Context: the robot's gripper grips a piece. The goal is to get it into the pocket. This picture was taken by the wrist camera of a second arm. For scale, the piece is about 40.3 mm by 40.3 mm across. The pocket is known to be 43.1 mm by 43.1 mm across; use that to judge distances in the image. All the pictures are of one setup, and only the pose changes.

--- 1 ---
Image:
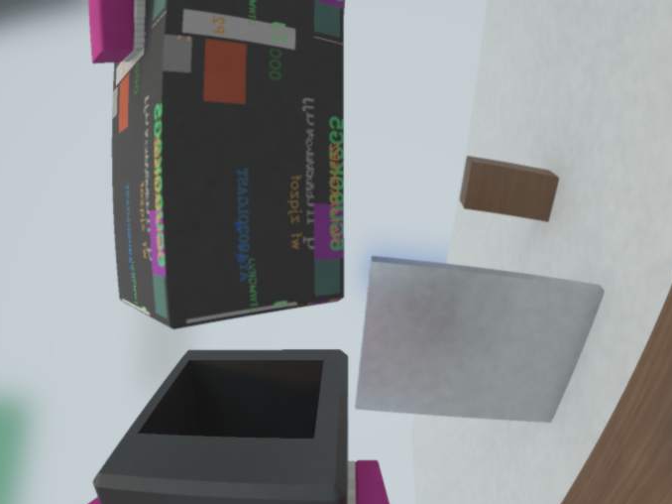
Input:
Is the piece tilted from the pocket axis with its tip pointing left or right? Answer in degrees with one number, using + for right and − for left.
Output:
-1.7
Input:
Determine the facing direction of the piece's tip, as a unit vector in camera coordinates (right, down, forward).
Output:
[0.00, 0.95, 0.30]

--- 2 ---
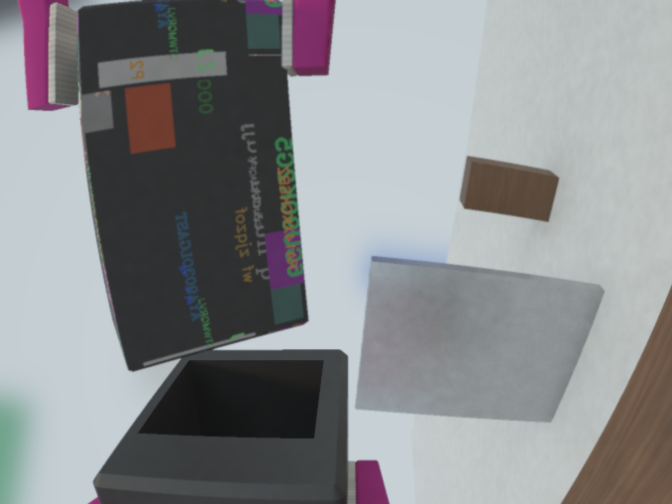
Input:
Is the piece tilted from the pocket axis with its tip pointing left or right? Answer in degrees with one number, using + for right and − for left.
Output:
3.5
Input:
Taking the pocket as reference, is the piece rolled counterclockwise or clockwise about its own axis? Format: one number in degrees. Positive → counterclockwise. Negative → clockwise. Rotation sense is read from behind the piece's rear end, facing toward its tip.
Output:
31.9
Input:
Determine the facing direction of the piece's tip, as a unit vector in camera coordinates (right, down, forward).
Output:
[0.06, 0.91, 0.40]

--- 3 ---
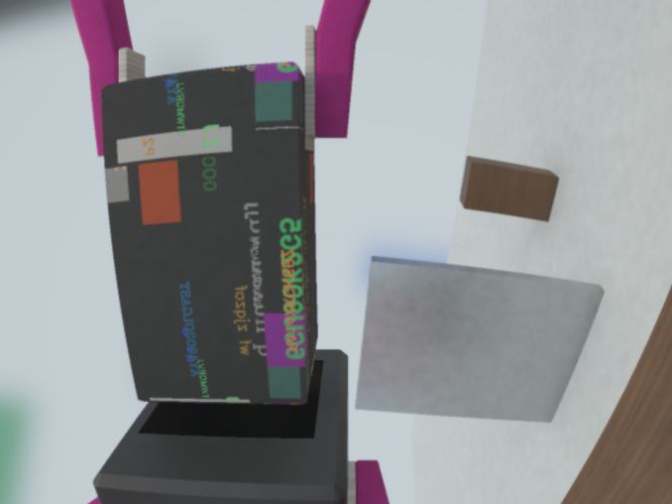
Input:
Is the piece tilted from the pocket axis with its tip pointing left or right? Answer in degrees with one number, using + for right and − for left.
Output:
0.0
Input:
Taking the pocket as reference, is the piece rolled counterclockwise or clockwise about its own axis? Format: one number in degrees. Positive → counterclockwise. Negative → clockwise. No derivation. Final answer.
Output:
0.0
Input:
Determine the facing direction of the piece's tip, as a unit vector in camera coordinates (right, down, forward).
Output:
[0.00, 0.92, 0.40]

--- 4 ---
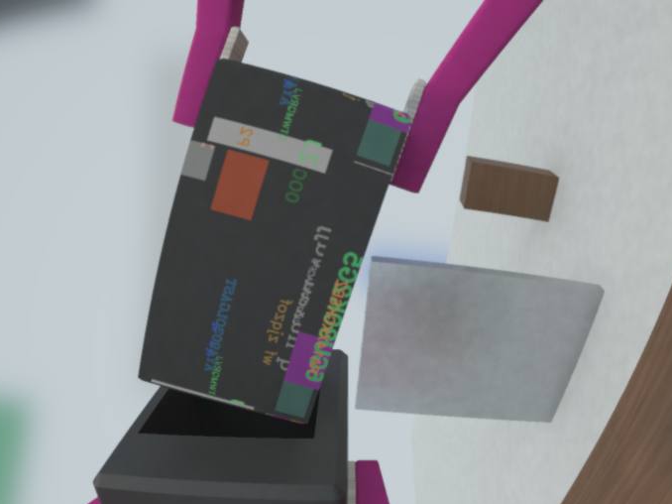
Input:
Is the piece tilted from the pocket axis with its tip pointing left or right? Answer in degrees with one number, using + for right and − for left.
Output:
-18.8
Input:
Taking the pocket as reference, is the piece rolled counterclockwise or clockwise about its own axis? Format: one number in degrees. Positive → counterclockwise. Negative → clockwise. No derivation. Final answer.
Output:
5.2
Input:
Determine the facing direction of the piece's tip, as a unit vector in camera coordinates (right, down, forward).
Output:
[-0.32, 0.89, 0.32]
